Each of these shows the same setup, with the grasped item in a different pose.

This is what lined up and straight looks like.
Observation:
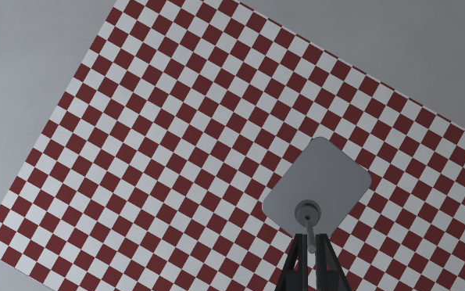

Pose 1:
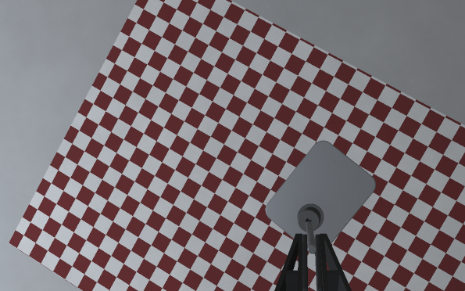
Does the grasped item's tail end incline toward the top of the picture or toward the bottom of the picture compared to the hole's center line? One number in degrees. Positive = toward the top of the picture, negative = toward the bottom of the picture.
0

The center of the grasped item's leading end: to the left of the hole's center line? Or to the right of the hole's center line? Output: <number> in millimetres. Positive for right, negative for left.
2.2

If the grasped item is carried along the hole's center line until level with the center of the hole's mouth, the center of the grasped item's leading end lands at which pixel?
(312, 216)

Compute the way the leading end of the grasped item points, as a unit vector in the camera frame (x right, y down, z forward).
[0.00, 0.01, 1.00]

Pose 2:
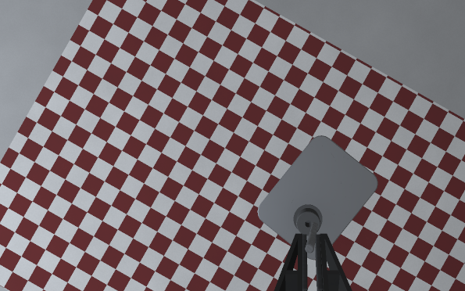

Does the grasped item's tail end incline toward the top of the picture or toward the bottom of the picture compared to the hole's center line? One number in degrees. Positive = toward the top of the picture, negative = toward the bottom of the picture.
1

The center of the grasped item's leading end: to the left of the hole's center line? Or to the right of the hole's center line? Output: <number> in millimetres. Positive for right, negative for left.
3.7

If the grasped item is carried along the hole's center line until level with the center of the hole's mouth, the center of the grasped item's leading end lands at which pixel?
(314, 223)

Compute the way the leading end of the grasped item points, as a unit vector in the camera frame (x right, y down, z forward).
[0.07, 0.02, 1.00]

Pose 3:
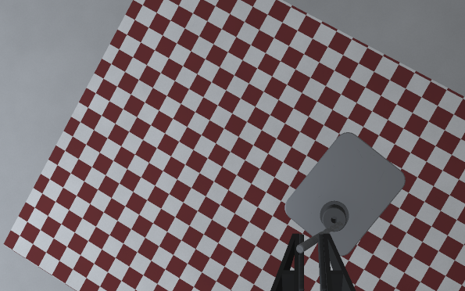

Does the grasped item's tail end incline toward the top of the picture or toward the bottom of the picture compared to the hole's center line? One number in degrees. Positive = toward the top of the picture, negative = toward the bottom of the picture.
0

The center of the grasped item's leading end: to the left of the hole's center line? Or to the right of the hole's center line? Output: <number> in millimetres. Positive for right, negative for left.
3.5

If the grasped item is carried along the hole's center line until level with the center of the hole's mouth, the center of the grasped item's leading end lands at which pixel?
(340, 221)

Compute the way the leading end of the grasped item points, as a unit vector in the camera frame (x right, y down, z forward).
[0.36, 0.00, 0.93]

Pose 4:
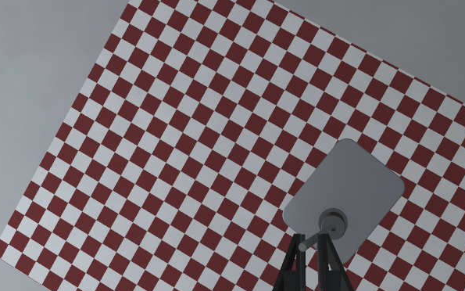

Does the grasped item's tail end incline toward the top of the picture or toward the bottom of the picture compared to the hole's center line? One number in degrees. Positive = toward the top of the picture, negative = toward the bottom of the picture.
2

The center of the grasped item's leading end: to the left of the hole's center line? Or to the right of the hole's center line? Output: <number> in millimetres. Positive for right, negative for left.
-0.8

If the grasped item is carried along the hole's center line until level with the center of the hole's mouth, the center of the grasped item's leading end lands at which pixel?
(332, 226)

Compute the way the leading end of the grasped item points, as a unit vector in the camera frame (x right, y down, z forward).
[0.27, 0.04, 0.96]

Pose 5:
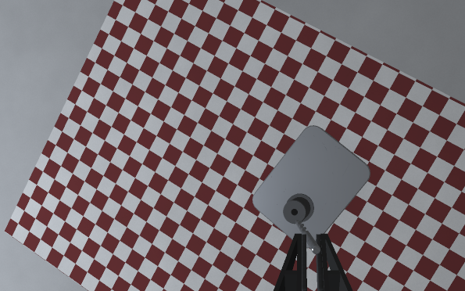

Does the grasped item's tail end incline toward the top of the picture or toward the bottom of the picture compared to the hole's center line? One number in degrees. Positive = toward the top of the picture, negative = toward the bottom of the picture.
0

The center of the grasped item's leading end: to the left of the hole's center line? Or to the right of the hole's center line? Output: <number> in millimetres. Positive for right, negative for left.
3.6

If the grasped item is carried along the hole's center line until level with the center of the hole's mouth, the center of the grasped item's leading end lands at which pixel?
(300, 220)

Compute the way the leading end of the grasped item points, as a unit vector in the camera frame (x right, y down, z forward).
[-0.12, -0.01, 0.99]

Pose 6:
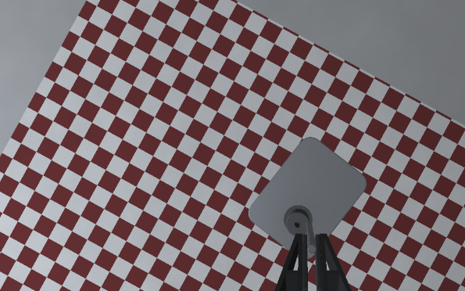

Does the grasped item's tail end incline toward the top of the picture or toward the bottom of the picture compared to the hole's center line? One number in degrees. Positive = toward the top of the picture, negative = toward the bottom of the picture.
0

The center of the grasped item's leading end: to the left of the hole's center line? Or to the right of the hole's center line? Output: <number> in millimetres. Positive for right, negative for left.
6.4

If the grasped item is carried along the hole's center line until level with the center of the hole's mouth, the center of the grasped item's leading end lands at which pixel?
(308, 221)

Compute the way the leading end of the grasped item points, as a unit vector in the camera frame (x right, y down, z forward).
[0.00, 0.01, 1.00]

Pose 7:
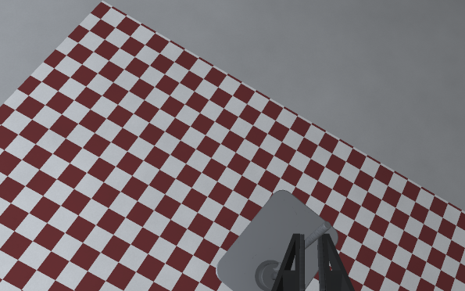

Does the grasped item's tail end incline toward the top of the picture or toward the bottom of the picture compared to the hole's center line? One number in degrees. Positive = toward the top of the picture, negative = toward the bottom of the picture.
17

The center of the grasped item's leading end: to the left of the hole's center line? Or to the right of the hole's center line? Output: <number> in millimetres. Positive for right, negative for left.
0.2

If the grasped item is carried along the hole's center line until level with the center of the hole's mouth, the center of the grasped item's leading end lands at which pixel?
(274, 269)

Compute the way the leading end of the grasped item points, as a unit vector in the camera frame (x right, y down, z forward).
[-0.39, 0.53, 0.75]
